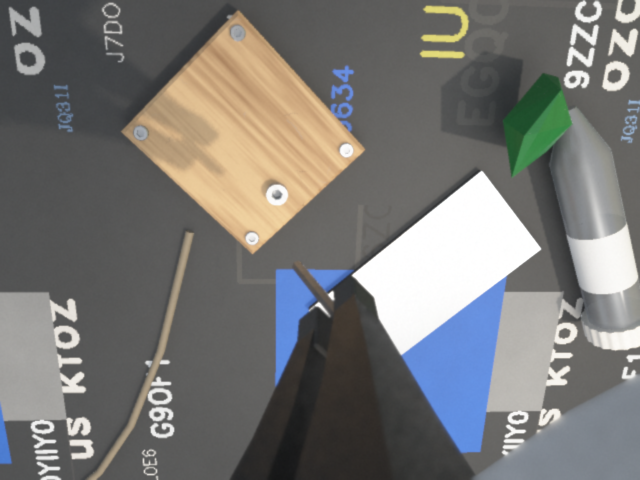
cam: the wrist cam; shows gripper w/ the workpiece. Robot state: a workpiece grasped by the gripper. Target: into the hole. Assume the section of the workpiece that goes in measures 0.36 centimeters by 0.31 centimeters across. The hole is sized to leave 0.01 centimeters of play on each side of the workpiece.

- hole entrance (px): (277,195)
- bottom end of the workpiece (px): (297,265)
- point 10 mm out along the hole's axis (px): (277,201)
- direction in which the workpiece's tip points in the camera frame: [-0.36, -0.37, 0.86]

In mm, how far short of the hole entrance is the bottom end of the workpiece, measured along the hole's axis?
Can't tell exactly from nearly end-on: probably 45 to 68 mm. A side view would settle it.
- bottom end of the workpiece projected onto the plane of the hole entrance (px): (292,214)

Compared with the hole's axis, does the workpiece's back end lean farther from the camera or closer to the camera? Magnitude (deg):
farther, 4 degrees

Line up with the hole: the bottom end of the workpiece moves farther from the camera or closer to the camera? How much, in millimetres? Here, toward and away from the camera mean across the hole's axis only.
closer, 8.1 mm

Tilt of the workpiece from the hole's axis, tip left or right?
left

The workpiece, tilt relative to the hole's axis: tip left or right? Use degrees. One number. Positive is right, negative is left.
-17

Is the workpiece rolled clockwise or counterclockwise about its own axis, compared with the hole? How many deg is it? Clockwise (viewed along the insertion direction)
0 degrees
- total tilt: 18 degrees
